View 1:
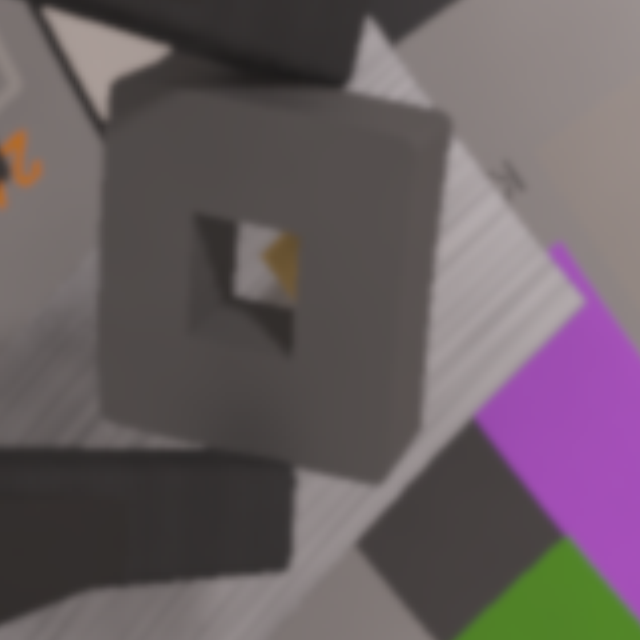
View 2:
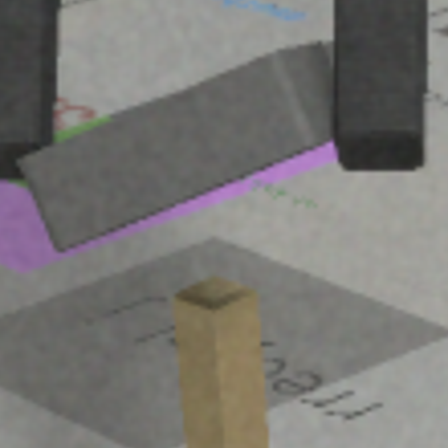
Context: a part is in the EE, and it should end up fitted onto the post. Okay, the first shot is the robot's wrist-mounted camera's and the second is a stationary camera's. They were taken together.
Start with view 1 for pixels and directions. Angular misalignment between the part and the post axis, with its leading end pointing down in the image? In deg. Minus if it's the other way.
-17

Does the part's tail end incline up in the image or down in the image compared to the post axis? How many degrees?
Down, 17°

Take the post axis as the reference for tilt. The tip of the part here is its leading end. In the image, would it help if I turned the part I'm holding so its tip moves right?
No

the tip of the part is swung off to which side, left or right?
right

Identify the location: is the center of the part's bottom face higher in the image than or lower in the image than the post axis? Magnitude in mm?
Higher, 0.6 mm

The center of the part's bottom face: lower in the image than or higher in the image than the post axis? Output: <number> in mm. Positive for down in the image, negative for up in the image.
-0.6

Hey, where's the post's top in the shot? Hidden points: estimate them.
(302, 257)

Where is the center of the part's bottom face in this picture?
(288, 248)

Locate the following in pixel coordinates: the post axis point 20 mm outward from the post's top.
(290, 253)

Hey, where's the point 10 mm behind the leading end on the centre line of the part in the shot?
(243, 285)

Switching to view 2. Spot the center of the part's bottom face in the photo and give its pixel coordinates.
(211, 191)

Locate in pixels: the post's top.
(214, 288)

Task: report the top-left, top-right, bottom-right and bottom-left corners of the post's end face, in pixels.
(181, 289), (215, 275), (247, 286), (213, 300)

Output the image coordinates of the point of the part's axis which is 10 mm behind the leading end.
(175, 102)

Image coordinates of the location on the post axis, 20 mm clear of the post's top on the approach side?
(199, 109)

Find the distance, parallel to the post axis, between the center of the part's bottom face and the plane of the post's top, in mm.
10.6 mm

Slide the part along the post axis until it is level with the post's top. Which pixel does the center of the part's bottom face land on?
(219, 284)

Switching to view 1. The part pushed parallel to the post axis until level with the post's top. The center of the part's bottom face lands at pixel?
(294, 251)

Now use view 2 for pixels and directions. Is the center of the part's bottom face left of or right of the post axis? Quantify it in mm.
Right, 0.6 mm

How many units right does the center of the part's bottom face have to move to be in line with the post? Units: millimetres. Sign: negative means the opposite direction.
-0.6
